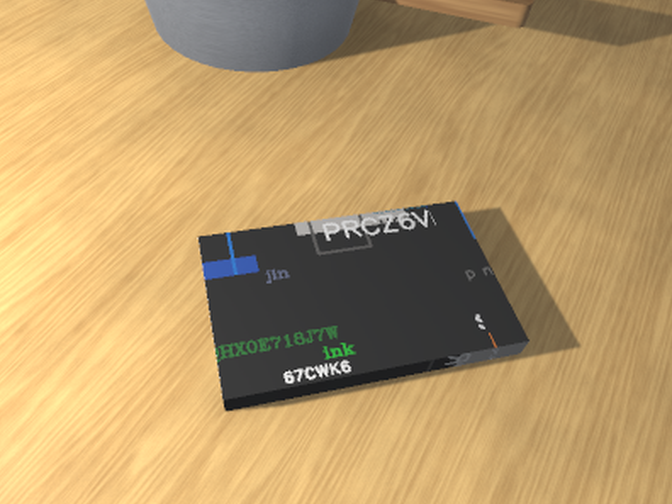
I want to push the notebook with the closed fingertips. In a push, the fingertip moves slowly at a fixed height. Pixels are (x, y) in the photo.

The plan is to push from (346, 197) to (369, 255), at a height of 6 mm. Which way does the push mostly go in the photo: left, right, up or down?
down

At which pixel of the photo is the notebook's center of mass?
(354, 293)

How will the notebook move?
It slides, and turns clockwise by about 15° (seen from above).
